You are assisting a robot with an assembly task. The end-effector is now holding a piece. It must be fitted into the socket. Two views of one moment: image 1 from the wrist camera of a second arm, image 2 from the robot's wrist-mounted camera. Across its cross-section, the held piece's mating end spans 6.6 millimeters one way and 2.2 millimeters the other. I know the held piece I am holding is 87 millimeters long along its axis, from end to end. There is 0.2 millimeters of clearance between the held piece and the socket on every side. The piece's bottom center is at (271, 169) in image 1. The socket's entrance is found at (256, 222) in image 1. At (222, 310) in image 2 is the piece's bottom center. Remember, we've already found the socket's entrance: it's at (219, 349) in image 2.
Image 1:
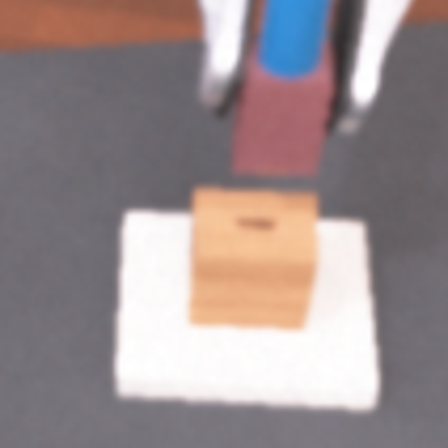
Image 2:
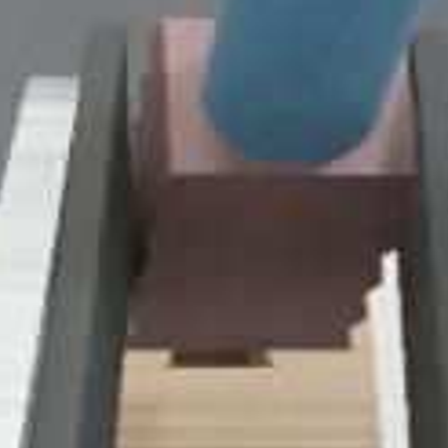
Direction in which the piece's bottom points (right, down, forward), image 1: [0.04, 0.59, 0.81]
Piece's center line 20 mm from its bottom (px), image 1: (284, 85)

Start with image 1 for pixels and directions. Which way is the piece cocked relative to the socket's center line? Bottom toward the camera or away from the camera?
Away

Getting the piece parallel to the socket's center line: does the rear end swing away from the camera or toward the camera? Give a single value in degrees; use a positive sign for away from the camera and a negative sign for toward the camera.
3

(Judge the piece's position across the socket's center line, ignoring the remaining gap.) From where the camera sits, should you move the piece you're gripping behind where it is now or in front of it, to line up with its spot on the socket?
In front

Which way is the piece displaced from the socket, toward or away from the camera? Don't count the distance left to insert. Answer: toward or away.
away
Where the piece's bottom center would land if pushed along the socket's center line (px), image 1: (264, 215)
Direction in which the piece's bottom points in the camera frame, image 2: [-0.14, 0.51, 0.85]
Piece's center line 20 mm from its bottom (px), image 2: (272, 151)
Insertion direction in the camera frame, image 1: [0.03, 0.63, 0.78]
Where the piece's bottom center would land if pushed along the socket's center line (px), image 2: (199, 373)

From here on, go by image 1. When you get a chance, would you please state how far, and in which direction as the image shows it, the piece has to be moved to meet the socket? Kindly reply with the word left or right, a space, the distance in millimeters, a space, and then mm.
left 1.2 mm

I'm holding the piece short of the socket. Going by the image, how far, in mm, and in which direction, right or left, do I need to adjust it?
1.2 mm, left
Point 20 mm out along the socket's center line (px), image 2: (264, 228)
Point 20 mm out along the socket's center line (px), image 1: (268, 139)
